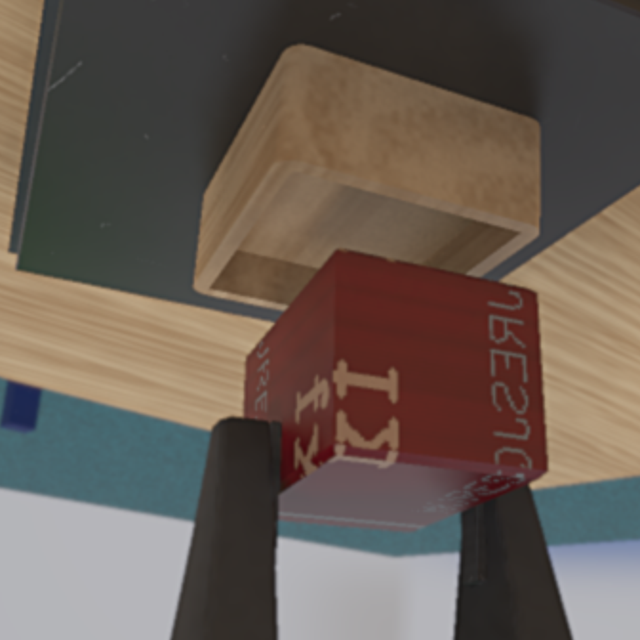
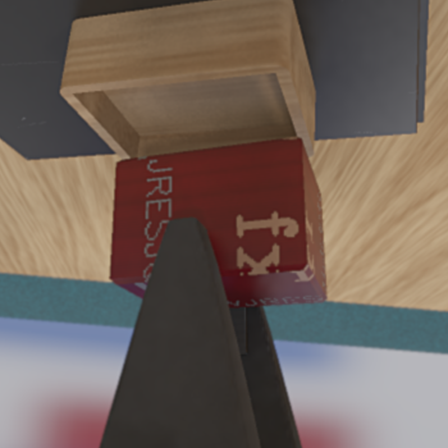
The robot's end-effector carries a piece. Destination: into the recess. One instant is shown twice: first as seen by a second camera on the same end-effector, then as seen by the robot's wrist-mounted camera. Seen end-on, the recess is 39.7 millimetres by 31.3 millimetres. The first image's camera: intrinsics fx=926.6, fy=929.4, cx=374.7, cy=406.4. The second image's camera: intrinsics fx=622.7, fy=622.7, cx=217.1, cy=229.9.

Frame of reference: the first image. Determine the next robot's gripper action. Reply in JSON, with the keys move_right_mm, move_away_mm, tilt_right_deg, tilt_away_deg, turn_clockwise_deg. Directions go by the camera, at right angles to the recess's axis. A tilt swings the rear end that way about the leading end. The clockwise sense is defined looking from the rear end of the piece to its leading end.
{"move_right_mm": -4.4, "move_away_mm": 5.2, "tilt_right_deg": -3, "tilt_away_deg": 3, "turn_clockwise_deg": 0}
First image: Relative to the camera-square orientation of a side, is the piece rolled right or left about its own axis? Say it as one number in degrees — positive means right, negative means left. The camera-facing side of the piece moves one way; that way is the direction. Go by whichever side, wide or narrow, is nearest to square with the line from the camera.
24
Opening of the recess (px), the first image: [351, 263]
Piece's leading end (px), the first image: [379, 321]
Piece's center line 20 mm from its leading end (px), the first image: [380, 467]
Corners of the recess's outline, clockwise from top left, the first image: [292, 170], [522, 232], [392, 327], [208, 288]
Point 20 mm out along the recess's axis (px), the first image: [342, 398]
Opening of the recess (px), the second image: [195, 125]
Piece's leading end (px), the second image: [224, 175]
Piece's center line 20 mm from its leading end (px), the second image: [225, 271]
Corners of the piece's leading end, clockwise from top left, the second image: [122, 159], [297, 136], [316, 189], [168, 205]
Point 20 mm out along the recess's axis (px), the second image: [186, 216]
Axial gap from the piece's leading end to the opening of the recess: 10.6 mm
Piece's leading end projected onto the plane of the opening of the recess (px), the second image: [228, 128]
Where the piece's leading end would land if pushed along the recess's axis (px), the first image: [383, 249]
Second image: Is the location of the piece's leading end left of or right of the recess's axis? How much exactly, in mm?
Right, 6.8 mm
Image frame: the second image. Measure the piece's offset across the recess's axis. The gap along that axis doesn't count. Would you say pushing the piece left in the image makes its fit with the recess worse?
No
